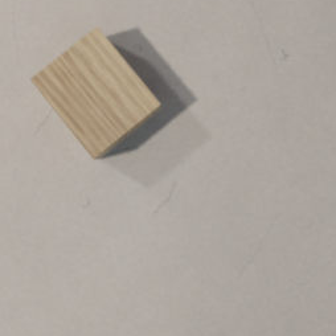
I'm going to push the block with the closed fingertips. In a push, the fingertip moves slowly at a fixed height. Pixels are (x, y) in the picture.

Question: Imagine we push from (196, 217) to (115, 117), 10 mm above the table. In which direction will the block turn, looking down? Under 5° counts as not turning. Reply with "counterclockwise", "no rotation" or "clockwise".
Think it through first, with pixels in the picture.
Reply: In the picture, it goes mostly up.
The center of mass is at (98, 94).
The push's line passes through the center of mass.
Pushing up, through the center of mass, slides it with almost no turn.
Answer: no rotation
